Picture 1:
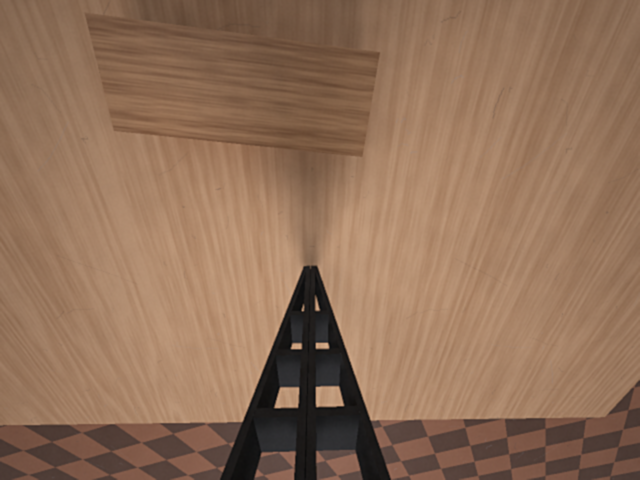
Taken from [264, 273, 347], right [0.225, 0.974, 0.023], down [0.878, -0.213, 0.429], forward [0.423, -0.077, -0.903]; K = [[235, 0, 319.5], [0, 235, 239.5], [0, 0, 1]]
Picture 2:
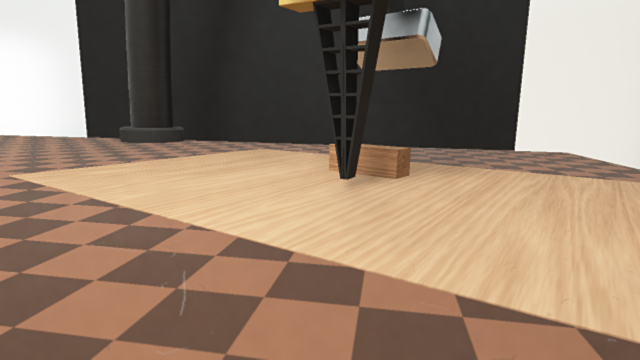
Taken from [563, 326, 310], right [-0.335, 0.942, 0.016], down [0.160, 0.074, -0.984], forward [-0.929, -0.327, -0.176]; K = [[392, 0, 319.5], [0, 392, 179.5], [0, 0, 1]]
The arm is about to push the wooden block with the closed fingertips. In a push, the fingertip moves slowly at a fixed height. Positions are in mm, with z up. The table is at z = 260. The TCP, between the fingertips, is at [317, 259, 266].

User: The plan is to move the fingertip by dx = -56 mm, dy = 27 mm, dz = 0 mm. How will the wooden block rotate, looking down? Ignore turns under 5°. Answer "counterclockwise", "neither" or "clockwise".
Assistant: counterclockwise

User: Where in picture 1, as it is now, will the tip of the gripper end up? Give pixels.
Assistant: [353, 109]

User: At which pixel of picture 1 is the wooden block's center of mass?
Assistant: [251, 98]

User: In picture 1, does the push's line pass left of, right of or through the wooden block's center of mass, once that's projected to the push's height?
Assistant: Right of it

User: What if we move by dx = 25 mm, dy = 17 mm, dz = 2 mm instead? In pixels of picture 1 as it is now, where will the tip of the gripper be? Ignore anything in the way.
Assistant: [361, 317]

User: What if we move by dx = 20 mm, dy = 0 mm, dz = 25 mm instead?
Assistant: [323, 363]

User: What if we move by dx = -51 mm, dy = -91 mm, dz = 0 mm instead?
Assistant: [22, 210]

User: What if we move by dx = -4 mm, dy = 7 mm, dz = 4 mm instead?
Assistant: [326, 272]

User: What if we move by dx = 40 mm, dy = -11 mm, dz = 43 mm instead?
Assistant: [306, 461]

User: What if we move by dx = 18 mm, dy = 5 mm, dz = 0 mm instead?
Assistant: [332, 306]

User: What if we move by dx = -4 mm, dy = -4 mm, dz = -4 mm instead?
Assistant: [299, 265]
